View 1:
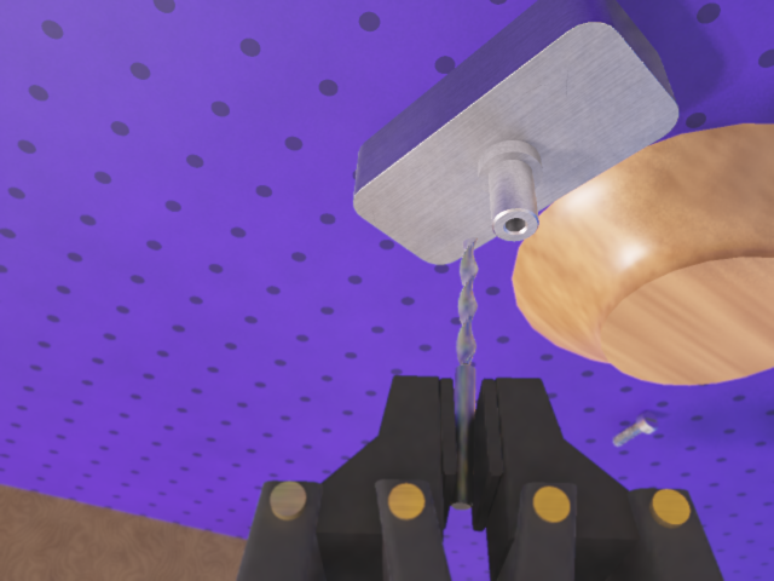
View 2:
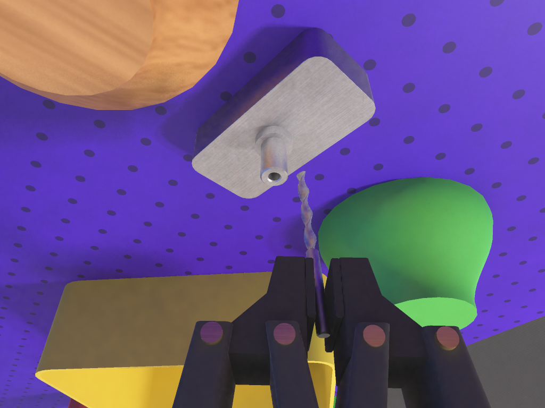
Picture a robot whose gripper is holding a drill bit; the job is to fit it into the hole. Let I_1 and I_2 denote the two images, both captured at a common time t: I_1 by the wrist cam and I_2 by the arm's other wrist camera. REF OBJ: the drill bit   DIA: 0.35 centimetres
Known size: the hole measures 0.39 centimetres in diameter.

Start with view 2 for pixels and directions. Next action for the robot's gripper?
Tilt the drill bit's back end 3° left, pivoting on its leading end. Move the drill bit 9 mm left and 3 mm away from the camera. Then slide it straight in.
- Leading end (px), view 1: (469, 241)
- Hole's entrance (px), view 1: (515, 226)
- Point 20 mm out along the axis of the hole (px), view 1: (523, 308)
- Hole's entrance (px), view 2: (274, 177)
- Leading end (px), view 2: (301, 173)
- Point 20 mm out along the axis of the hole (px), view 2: (274, 226)
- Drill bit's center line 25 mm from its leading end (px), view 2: (310, 238)
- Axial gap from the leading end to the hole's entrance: 1 mm
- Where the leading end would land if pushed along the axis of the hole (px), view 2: (300, 170)
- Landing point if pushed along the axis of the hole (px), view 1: (469, 236)
